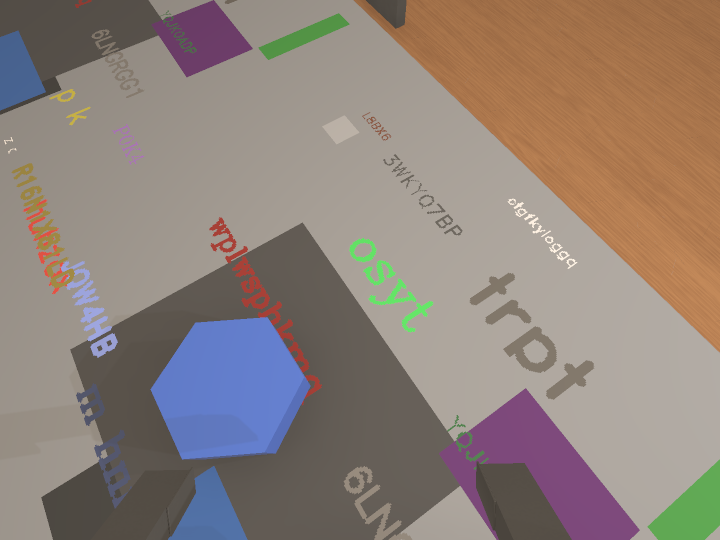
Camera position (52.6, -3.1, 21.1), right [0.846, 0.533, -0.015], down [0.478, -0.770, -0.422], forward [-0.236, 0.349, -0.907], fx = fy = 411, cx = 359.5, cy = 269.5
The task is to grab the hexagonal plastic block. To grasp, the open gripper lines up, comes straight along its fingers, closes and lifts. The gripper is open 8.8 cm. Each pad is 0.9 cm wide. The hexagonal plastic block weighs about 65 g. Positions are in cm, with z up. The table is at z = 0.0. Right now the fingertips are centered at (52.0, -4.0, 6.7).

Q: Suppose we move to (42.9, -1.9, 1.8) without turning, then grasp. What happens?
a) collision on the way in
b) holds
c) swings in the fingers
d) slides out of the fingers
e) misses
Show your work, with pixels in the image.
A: Open fingertips: (121, 325) and (300, 321)
Their height above the table: 1.8 cm
Way in: clear.
The fingers overlap it by 1.0 cm from their tips.
They meet a corner or a slope.
That's too steep for friction to hold.
Answer: d
